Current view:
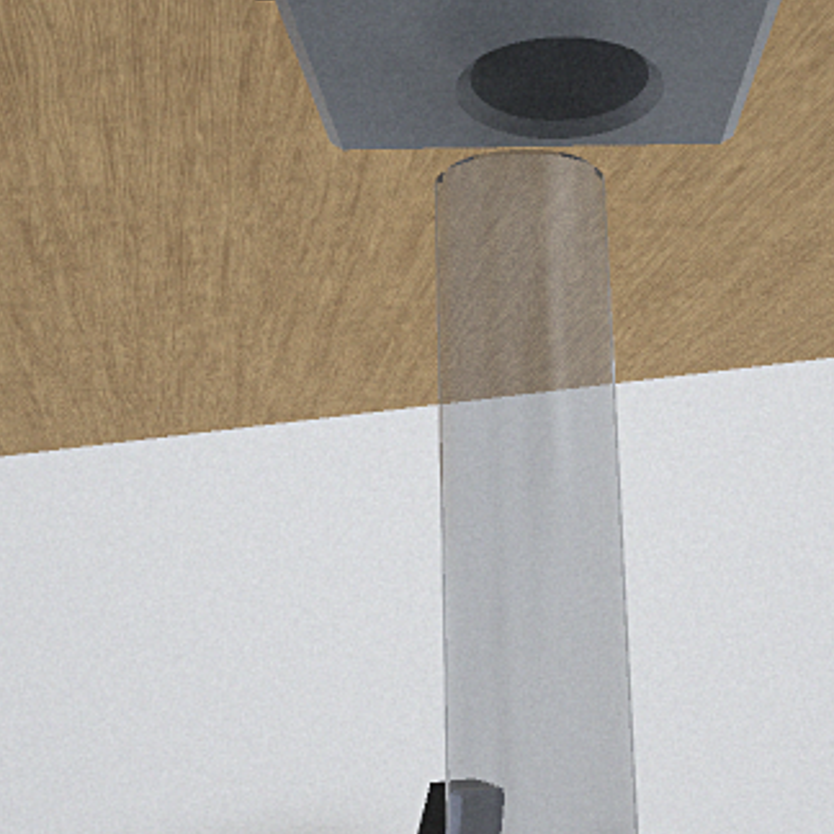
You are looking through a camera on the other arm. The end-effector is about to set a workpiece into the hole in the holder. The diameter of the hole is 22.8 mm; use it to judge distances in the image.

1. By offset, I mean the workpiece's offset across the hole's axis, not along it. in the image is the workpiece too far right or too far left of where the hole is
too far left

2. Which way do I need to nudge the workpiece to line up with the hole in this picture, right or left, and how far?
Right, 5.3 mm

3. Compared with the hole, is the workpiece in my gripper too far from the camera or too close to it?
It's too far from the camera.

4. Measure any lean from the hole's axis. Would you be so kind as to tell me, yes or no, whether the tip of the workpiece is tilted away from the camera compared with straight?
No

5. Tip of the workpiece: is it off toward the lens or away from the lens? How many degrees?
Toward the lens, 4°

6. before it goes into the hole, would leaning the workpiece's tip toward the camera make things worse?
yes
